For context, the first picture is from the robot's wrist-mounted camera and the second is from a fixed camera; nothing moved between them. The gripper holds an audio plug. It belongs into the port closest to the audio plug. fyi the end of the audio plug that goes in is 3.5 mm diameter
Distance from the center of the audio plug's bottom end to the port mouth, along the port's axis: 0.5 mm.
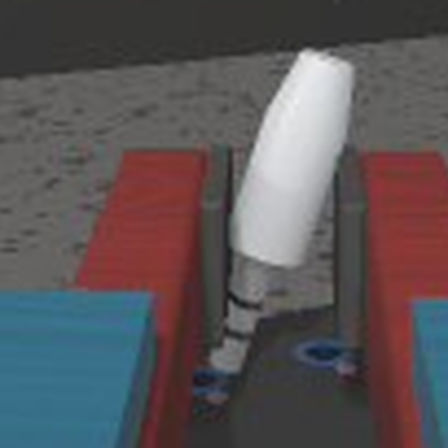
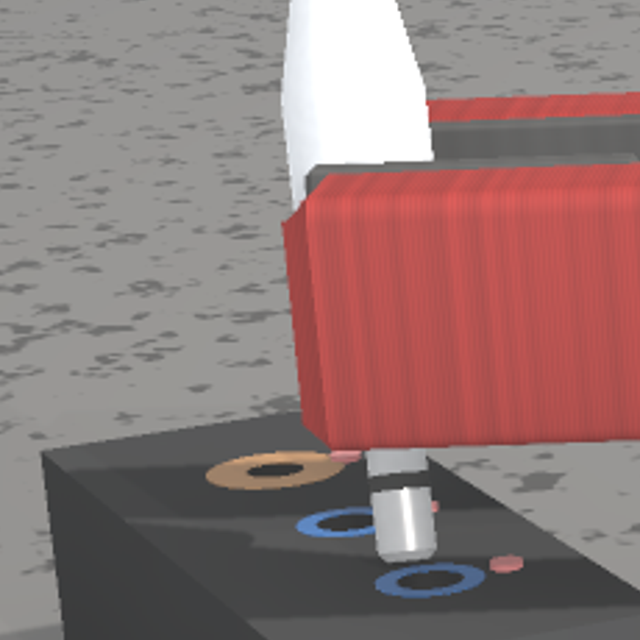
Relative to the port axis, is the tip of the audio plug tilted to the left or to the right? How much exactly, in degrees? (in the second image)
1 deg right
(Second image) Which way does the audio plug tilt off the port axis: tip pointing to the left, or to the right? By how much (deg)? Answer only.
1 deg right
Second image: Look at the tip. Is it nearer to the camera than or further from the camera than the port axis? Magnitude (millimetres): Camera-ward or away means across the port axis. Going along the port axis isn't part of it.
2.8 mm further
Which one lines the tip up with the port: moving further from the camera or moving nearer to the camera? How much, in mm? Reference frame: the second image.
2.8 mm nearer
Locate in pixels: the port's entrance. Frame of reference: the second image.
[430, 580]
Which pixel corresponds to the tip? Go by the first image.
[222, 368]
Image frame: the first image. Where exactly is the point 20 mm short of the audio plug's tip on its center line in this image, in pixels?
[282, 196]
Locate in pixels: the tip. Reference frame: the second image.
[408, 560]
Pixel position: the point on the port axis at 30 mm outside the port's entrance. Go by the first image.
[195, 105]
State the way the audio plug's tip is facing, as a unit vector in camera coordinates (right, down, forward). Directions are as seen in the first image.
[-0.31, 0.95, 0.09]
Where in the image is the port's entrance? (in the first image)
[197, 379]
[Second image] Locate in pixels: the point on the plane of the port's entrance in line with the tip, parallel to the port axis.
[409, 568]
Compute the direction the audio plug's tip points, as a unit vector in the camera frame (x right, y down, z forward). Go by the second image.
[0.11, 0.99, 0.03]
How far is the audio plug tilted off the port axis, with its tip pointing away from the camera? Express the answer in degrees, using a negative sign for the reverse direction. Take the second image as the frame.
-18
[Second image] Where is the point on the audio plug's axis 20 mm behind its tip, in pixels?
[368, 228]
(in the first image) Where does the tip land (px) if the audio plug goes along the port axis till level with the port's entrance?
[222, 373]
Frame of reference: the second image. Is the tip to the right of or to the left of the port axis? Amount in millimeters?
1.2 mm left
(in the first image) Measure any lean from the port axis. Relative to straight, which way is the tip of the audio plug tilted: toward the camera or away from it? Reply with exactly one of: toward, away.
toward
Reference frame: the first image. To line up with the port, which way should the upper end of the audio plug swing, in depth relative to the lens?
Toward the lens
